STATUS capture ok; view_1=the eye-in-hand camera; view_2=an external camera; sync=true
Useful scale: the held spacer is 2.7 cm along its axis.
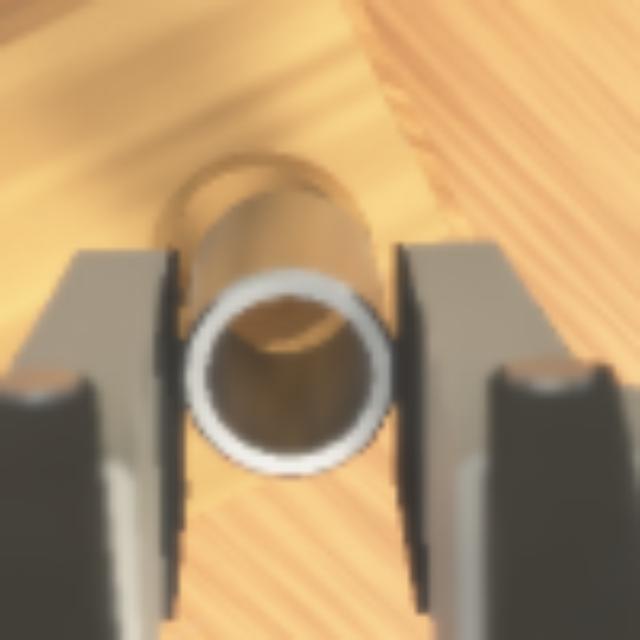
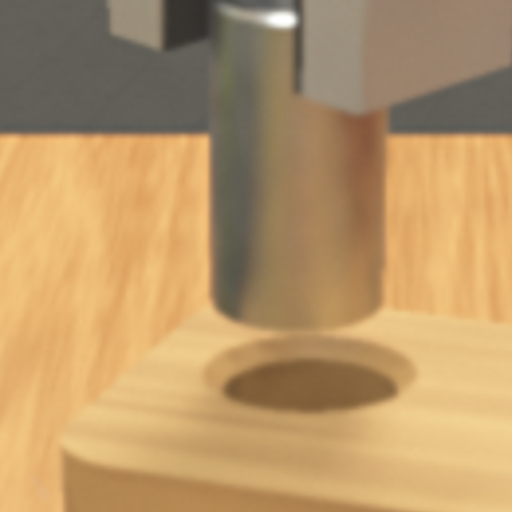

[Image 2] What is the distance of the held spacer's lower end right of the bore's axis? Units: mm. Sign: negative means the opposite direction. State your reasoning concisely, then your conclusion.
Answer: Tip at [296, 298], bore at [310, 372]
Gap along the axis ≈ 6.3 mm
Pushed straight in, it lands at [296, 367]
Its miss has a component of 13.2 px left
Scale that way ≈ 11.71 px/mm
Offset = 13.2 / 11.71 = 1.1 mm
Answer: -1.1
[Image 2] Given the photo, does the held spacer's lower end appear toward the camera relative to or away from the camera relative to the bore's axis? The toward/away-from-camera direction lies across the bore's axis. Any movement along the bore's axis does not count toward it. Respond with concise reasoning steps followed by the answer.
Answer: Image 2: tip at [296, 298], bore at [310, 372]
Image 1: tip at [285, 282], bore at [261, 261]
Let g be the gap along the axis, d the offset away from image 2's camera, and s the offset to the right in image 2
s ≈ -1.1 mm
In image 2 it looks 6.3 mm out along the axis: 0.93 g + 0.37 d = 6.3
In image 1 it looks 1.9 mm out along the axis: 0.25 g + 0.76 d + 0.59 s = 1.9
Solving: g = 6.3 mm, d = 1.3 mm
Answer: Away
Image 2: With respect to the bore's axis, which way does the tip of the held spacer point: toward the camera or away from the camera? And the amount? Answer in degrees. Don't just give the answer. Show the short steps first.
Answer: Tip at [296, 298]
10 mm back along its center line: [297, 189]
If it were straight, that would be at [296, 187]
The difference has a component of 1.7 px toward the camera
At about 3.72 px/mm, that's 1.7 / 3.72 = 0.5 mm
Its rear end leans asin(0.5 / 10) = 3° that way, so its tip points away from the camera
Answer: Away, 3 degrees
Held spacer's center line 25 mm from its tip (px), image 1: [288, 367]
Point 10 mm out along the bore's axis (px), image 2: [310, 262]
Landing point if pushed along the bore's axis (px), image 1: [281, 262]
